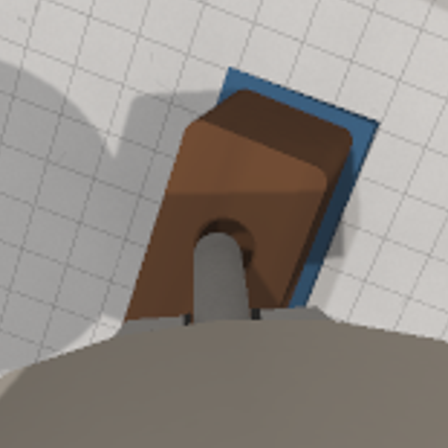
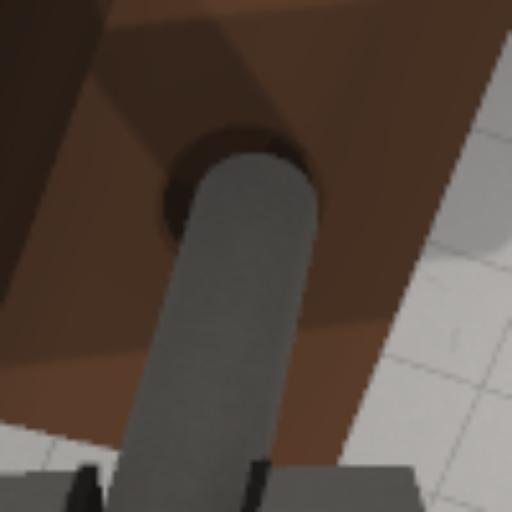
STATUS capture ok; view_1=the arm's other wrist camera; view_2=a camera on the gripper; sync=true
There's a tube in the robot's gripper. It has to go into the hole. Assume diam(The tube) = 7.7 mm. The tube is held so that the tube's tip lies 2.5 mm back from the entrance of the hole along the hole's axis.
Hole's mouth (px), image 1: (224, 248)
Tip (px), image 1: (217, 255)
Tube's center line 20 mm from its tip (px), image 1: (220, 293)
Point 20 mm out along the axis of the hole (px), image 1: (194, 286)
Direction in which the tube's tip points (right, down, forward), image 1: [-0.03, -0.37, 0.93]
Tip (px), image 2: (256, 210)
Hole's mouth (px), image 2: (240, 203)
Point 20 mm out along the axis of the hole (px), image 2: (292, 336)
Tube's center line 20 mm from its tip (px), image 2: (220, 352)
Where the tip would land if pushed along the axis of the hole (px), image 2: (250, 195)
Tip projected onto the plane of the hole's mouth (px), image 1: (220, 251)
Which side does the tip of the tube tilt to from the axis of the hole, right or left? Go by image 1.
Left
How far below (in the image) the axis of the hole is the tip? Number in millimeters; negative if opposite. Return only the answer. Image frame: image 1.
0.5
